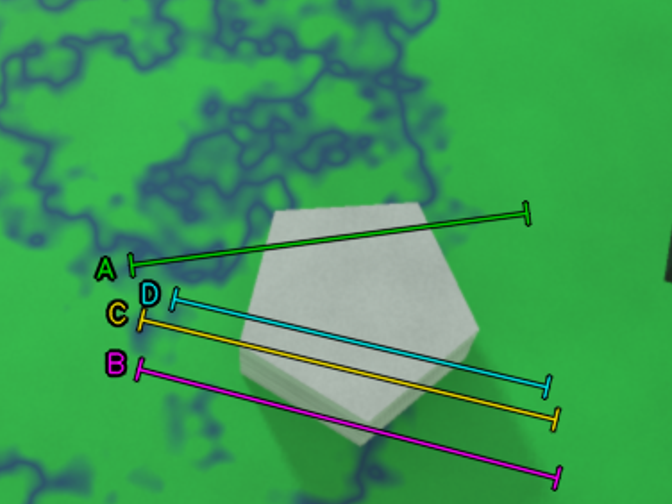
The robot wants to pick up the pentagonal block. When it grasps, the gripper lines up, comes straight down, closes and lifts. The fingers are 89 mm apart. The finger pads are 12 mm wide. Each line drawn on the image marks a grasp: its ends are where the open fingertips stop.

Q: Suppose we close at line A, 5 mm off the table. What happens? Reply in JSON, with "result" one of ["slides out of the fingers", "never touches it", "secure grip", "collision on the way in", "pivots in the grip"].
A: {"result": "secure grip"}
